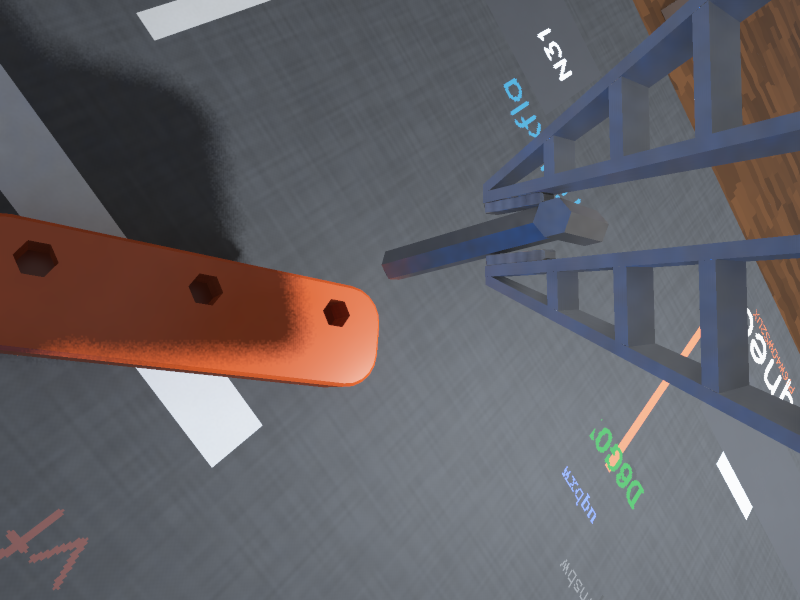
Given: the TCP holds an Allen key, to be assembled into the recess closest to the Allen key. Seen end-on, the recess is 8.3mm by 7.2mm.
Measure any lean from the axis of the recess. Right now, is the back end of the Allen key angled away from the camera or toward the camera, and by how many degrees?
Away from the camera, 16.8 degrees

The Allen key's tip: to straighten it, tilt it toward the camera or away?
Away, by 16.8°.

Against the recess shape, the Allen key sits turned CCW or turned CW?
CCW

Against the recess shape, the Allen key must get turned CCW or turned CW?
CW

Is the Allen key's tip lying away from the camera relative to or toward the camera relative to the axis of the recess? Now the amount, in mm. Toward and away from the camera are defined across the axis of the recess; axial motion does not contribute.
Away, 6 mm

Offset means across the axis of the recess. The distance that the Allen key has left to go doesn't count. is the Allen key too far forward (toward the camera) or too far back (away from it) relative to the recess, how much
too far back, 6 mm

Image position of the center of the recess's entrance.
(336, 313)

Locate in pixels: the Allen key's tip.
(390, 266)

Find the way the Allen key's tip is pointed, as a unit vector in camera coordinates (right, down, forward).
[-0.75, 0.16, 0.64]

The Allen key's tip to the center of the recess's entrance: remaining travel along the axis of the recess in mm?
24 mm

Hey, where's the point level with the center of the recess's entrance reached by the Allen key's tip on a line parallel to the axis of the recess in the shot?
(345, 282)

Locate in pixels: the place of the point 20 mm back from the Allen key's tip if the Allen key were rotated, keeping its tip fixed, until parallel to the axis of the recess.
(440, 248)

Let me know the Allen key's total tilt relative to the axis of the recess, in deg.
17.0 degrees
